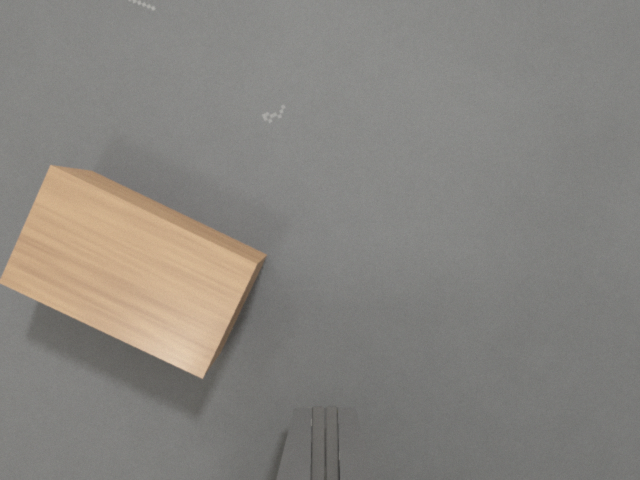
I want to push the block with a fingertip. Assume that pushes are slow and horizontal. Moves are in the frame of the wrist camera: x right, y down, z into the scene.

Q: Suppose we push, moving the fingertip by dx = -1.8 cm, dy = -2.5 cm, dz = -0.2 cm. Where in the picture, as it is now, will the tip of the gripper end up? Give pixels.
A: [231, 291]

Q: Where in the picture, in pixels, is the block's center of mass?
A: [143, 267]

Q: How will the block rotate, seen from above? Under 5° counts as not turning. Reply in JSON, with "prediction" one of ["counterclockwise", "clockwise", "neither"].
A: {"prediction": "counterclockwise"}
